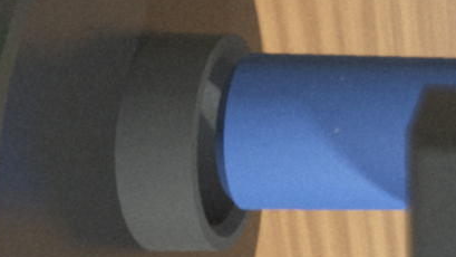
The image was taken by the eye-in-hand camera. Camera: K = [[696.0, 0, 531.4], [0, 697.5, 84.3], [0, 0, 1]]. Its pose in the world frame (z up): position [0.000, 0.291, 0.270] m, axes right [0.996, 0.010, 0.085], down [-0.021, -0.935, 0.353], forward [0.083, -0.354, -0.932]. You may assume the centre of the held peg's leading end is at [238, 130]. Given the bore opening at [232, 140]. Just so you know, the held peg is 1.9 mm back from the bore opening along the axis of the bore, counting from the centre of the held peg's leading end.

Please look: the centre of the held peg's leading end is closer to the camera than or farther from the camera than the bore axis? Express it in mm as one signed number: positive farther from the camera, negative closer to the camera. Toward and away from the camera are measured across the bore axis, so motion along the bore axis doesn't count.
-2.8
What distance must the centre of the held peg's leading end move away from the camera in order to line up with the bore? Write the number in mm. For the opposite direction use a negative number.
+2.8
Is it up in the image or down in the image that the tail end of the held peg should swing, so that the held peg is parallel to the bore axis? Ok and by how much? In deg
0°
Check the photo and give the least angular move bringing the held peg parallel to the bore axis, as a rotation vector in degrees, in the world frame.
[0, 0, 0]
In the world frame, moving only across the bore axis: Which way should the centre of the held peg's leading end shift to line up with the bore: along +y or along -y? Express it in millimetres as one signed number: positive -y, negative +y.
+2.9
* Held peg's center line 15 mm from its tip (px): [325, 131]
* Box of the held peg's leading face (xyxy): [215, 63, 258, 197]
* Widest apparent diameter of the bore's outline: 169 px
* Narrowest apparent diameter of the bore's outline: 55 px
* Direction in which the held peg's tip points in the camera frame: [-0.99, -0.02, -0.10]
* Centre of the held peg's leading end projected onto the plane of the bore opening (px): [228, 130]
